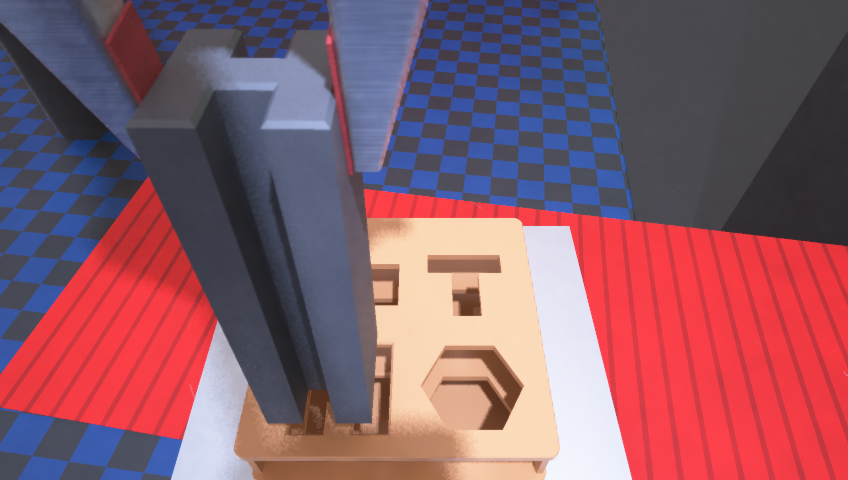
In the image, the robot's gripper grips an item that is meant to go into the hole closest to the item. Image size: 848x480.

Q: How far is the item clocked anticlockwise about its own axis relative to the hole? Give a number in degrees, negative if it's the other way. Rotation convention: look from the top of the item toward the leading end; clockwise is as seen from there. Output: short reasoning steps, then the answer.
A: Across its leading end, its midline runs from [280, 377] to [372, 377]
Matched to the hole, that would run from [280, 377] to [372, 377]
So it's rolled about 0°
Answer: 0
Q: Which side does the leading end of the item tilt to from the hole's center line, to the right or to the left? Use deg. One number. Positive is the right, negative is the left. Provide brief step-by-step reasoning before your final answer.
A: Leading end at [326, 377]
50 mm back along its center line: [309, 309]
If it were straight, that would be at [307, 313]
The difference has a component of 2.7 px to the right
At about 2.88 px/mm, that's 2.7 / 2.88 = 0.9 mm
Its top leans asin(0.9 / 50) = 1° that way, so its leading end points to the left
Answer: -1
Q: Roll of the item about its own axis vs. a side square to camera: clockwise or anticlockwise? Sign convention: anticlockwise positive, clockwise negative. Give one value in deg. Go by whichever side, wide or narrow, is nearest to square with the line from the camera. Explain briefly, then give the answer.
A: Across its leading end, its midline runs from [280, 377] to [372, 377]
Square to the camera, that would run from [280, 391] to [370, 363]
So it's rolled about 19° clockwise
Answer: -19
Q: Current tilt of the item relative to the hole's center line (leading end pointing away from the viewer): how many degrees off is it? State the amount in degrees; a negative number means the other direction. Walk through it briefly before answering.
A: If it were straight, the item would be seen about 28° from end-on
It's seen about 29° from end-on
Its top leans 29 - 28 = 1° away from the viewer, so its leading end points toward the viewer
Answer: -1
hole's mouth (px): [342, 385]
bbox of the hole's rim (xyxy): [286, 343, 391, 433]
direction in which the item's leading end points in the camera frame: [-0.01, 0.68, 0.73]
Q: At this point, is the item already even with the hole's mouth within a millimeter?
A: no
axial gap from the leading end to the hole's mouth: 11.8 mm
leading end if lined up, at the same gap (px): [339, 373]
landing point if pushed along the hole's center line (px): [329, 389]
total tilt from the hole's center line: 2°
